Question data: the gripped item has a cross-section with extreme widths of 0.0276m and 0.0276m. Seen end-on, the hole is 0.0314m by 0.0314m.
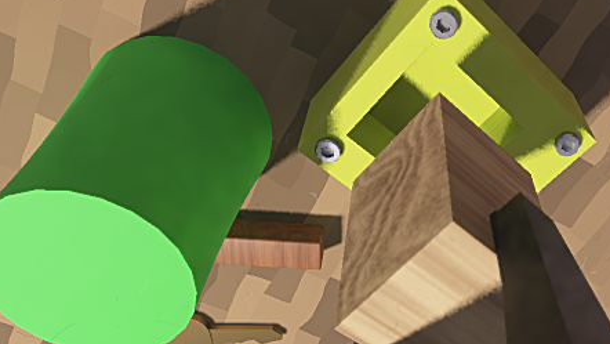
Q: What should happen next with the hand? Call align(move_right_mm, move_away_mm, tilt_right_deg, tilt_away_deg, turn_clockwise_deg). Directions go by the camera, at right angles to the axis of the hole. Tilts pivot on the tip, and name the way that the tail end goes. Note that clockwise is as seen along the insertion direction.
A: align(-0.8, 1.0, 0, 0, 0)
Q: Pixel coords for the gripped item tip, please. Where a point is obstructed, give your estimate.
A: (442, 177)
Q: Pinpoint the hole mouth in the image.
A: (435, 132)
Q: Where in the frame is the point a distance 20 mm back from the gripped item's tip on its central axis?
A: (447, 228)
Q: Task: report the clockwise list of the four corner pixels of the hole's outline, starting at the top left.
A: (431, 41), (523, 128), (438, 207), (345, 135)
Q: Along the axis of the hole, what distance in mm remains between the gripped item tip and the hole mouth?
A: 25 mm
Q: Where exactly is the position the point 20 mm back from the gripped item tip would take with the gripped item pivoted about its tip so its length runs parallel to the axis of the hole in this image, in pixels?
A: (446, 229)
